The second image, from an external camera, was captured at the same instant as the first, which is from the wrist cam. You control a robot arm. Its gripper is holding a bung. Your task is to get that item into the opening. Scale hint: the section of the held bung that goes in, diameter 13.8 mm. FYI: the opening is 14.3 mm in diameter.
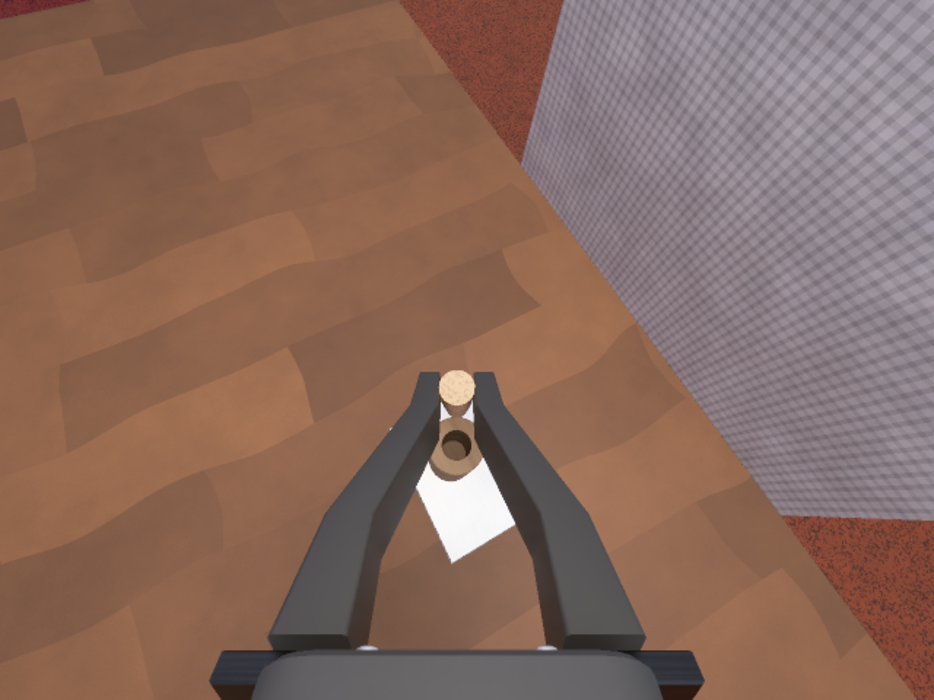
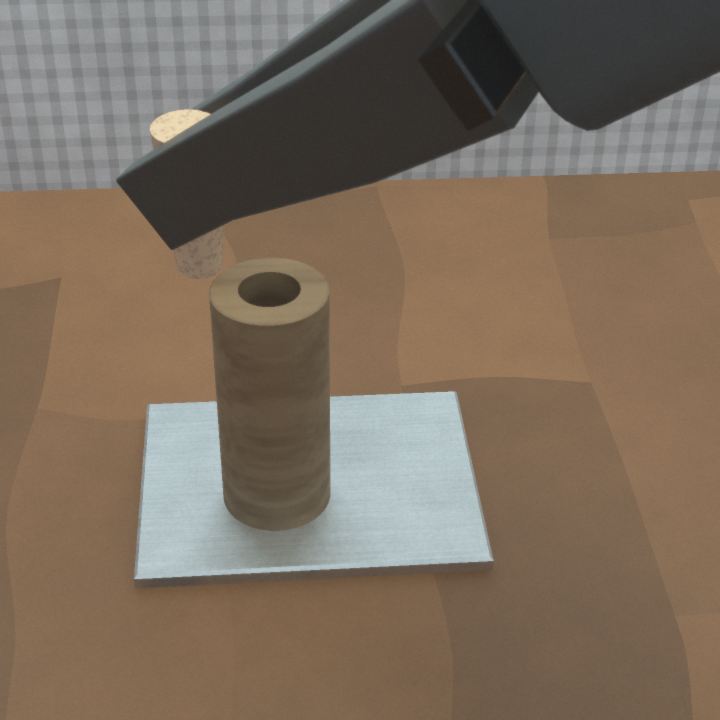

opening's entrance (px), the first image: (456, 445)
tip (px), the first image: (456, 407)
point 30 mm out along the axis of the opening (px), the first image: (460, 435)
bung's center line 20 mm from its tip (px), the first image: (456, 397)
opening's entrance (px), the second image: (269, 289)
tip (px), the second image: (200, 265)
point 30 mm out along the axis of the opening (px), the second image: (264, 172)
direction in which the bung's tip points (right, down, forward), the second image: [0.01, 0.77, 0.64]
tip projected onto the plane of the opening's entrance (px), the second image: (200, 271)
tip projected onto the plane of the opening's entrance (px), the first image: (456, 408)

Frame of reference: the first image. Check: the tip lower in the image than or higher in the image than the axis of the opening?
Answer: higher

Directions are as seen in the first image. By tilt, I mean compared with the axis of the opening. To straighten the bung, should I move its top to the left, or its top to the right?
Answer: Top to the right

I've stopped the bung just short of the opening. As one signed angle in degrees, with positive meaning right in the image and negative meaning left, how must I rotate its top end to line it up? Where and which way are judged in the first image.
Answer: 3°

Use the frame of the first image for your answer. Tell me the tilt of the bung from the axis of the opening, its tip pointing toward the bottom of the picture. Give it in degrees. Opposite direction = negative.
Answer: 0

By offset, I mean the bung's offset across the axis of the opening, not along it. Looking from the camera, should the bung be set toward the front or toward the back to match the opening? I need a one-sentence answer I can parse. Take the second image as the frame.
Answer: It should be set toward the front.
